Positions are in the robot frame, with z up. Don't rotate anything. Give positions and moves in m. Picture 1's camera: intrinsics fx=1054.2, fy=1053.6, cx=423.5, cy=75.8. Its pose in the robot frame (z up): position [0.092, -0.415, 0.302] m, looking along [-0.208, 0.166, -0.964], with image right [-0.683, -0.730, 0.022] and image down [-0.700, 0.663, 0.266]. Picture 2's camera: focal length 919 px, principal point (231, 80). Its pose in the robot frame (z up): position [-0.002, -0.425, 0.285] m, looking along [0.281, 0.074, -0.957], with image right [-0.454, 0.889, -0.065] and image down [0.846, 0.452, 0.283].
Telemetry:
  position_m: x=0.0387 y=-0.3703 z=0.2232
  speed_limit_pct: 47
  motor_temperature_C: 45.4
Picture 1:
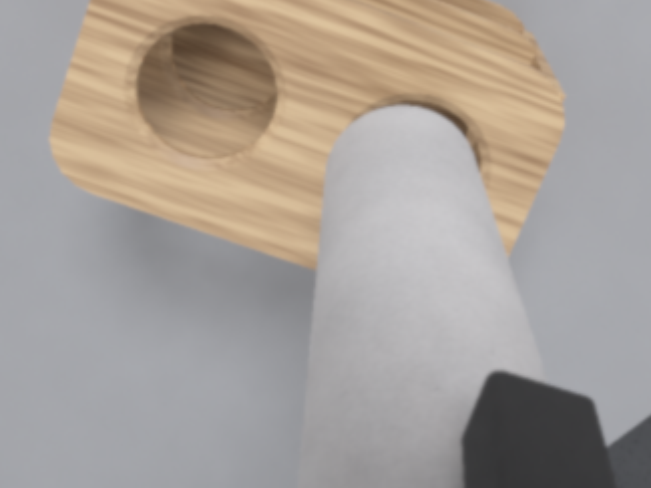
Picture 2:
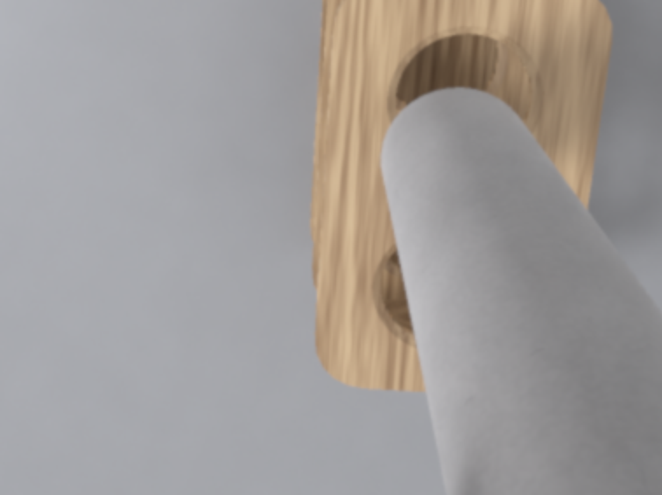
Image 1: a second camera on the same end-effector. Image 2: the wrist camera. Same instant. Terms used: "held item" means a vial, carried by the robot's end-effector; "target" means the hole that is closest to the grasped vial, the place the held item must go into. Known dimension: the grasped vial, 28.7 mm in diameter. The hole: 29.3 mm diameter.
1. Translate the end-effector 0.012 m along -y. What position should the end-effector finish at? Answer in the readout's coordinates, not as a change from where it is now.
x=0.0387 y=-0.3823 z=0.2232
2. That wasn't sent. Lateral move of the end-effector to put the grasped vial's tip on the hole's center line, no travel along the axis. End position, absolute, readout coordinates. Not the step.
x=0.0322 y=-0.3675 z=0.2232
